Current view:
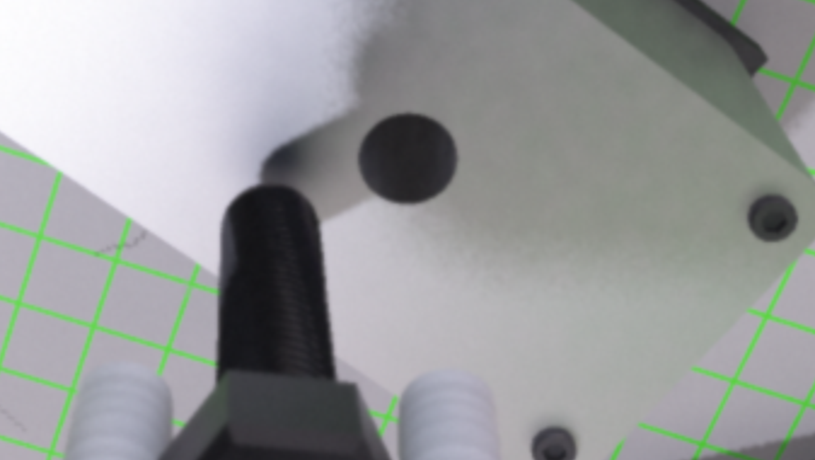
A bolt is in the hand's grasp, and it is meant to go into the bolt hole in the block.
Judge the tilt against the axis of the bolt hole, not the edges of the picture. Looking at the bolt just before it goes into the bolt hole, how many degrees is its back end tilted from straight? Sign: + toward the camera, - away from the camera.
+6°
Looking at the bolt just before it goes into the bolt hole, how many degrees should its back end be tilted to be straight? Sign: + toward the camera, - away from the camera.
-6°
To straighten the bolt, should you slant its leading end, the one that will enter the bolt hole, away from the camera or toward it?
toward
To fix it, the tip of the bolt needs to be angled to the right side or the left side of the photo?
It needs to be angled to the right side.
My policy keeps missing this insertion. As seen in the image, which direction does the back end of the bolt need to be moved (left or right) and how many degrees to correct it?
Left, 3 degrees
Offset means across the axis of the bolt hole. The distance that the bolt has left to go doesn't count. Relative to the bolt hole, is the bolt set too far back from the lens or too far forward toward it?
Too far back from the lens, 3.9 mm.
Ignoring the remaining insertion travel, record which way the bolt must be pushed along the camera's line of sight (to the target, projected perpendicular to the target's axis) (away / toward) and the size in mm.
Toward, 3.9 mm
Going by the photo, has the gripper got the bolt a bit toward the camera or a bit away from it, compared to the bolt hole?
A bit away from the camera, 3.9 mm.
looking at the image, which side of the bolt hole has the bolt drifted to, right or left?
left
